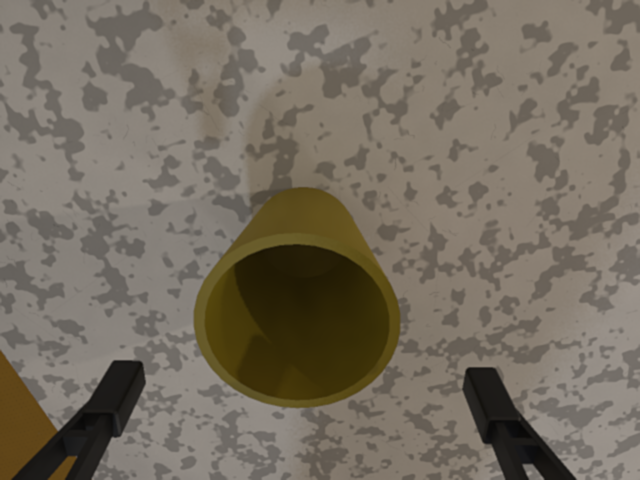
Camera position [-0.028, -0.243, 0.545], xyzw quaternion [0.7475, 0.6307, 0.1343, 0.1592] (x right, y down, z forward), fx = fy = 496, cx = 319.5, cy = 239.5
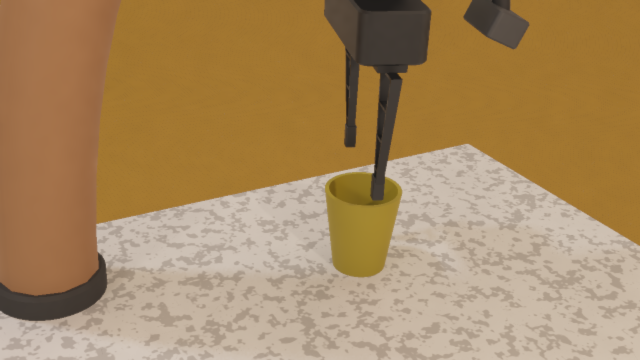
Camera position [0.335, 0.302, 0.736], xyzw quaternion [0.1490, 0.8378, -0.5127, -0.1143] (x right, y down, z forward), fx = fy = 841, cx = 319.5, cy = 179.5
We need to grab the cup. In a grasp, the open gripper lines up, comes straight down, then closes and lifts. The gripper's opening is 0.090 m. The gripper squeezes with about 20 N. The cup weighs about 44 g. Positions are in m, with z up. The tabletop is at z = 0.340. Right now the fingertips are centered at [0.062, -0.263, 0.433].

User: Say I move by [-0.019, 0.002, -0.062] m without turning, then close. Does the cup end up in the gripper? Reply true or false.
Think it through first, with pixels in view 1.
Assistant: Open fingertips: [186, 226] and [422, 231]
Their height above the table: 0.031 m
Way in: clear.
The fingers overlap it by 0.043 m from their tips.
Width at the pads: 0.054 m
Once gripped, the pads press on it about 20° from head-on.
Weight: about 44 g
Center of mass: [301, 271], 0.016 m horizontally from the middle of where it's gripped
The pads can hold that.
Answer: true

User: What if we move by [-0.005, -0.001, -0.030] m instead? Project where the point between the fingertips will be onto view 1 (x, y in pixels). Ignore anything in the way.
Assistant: [300, 304]

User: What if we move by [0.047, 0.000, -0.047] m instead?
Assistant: [328, 391]

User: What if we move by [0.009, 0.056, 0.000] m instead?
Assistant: [506, 374]

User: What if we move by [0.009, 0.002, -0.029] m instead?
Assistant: [316, 339]
